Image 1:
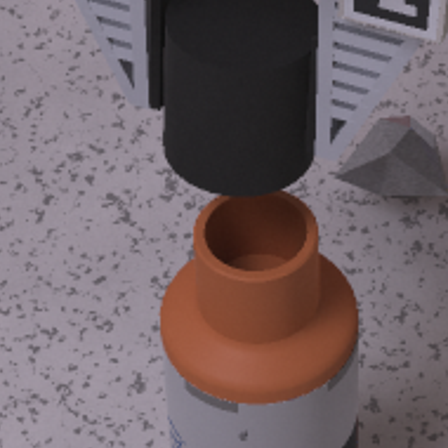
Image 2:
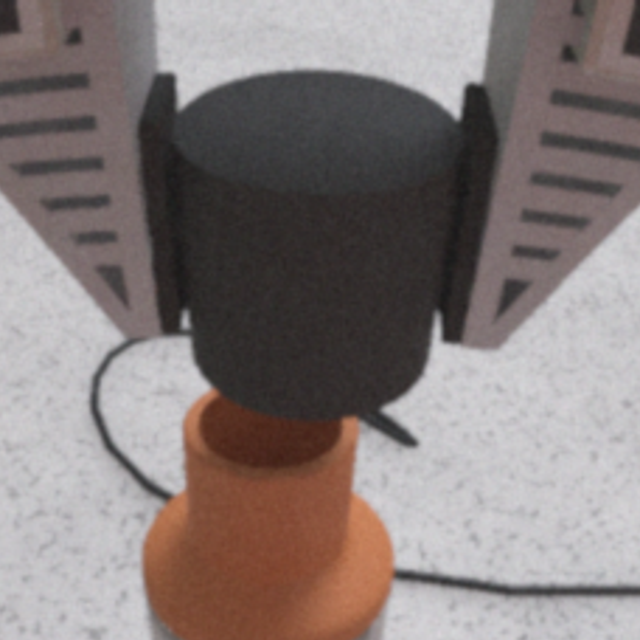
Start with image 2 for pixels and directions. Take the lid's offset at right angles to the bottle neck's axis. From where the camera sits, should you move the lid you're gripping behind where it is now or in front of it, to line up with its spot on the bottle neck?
Behind
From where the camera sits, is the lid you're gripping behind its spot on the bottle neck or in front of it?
In front
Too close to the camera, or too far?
Too close.
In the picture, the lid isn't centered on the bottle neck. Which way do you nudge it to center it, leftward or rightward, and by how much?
Leftward, 4.3 mm
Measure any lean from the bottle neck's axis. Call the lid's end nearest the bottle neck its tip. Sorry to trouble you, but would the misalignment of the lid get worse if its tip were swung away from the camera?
Yes
